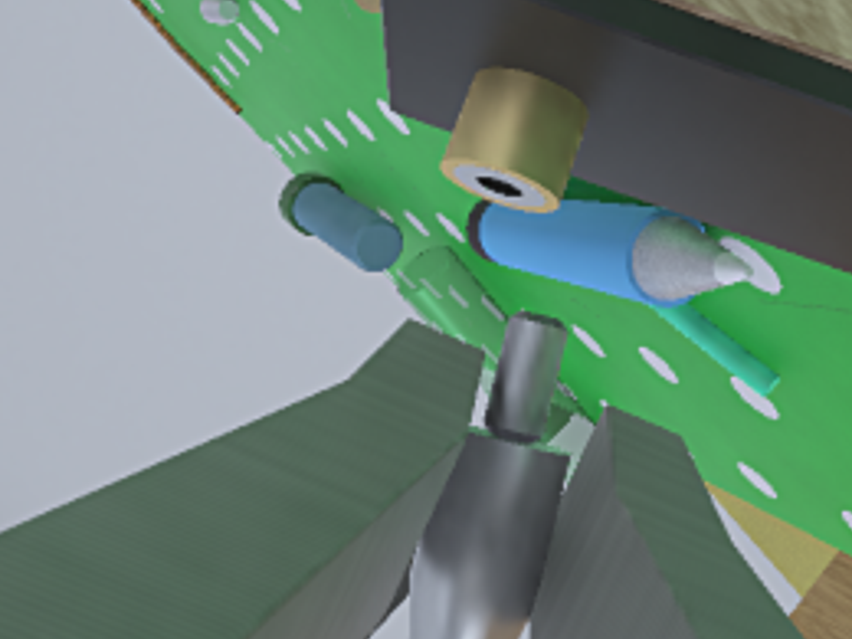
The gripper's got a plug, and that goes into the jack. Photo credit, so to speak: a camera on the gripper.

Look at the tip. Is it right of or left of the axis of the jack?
right
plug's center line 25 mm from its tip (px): (469, 604)
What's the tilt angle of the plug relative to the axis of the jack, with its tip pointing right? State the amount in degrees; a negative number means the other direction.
-5
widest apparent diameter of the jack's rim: 49 px
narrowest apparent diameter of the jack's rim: 14 px
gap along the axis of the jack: 17.6 mm
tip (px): (541, 315)
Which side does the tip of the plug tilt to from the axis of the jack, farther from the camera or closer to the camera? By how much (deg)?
closer, 7°
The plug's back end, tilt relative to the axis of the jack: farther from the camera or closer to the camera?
farther
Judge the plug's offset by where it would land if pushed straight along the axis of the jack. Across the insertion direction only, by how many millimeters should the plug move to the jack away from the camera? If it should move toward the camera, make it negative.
+25.6 mm
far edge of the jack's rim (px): (497, 193)
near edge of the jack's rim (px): (500, 179)
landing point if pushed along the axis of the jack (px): (599, 141)
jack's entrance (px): (499, 186)
